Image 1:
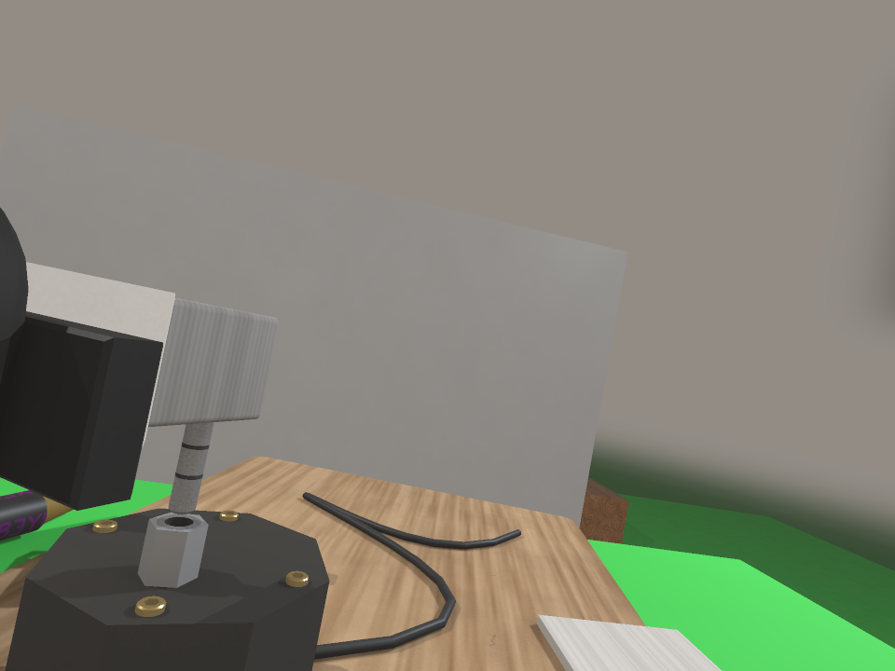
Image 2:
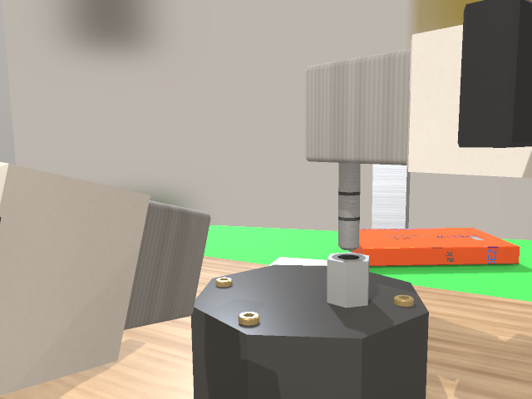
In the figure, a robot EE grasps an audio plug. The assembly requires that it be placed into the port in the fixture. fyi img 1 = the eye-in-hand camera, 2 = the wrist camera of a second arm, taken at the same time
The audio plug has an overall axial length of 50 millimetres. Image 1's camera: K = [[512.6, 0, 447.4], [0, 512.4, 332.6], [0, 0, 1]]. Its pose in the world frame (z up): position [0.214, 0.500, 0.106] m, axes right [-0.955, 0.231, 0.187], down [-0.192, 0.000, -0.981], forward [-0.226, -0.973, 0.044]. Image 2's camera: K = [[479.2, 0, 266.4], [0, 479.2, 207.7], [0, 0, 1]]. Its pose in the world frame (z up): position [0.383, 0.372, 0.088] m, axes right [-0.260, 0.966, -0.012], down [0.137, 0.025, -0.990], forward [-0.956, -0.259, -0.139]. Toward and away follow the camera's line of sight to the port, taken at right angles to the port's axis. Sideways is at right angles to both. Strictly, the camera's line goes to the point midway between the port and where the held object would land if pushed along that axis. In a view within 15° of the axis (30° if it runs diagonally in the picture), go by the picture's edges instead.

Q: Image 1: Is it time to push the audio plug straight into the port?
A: Yes. It's lined up and straight, so guide it straight in.
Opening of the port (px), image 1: x=179, y=521
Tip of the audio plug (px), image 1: x=181, y=511
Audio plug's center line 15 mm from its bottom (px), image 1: x=194, y=452
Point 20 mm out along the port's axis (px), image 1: x=195, y=443
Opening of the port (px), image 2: x=348, y=257
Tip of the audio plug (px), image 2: x=348, y=248
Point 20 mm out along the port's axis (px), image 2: x=349, y=191
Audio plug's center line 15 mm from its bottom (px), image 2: x=349, y=199
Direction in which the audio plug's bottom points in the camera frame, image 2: [0.01, 0.99, 0.13]
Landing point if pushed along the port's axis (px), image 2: x=348, y=257
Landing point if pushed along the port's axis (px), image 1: x=179, y=521
